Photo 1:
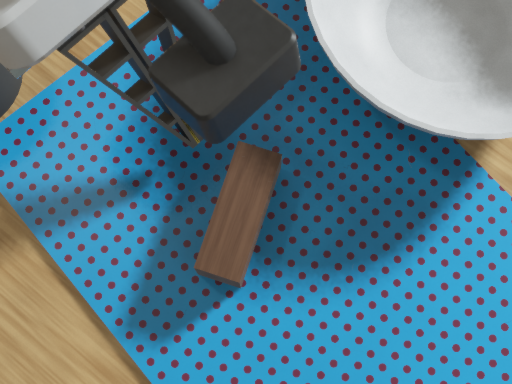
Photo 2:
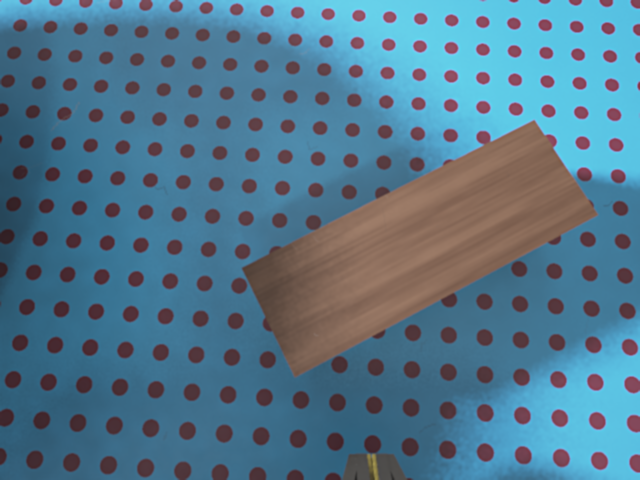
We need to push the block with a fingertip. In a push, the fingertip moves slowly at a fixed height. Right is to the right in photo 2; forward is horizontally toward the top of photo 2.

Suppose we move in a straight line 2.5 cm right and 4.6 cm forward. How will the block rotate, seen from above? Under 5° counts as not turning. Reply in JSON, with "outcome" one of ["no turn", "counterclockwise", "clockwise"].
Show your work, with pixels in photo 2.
The push goes from [370, 470] to [470, 264].
In photo 2, it goes mostly up.
The center of mass is at [410, 252]. Projected to the push's height, it's at [415, 247].
The push's line passes right of the center of mass.
Pushing up, right of the center of mass, turns it counterclockwise.
Answer: {"outcome": "counterclockwise"}
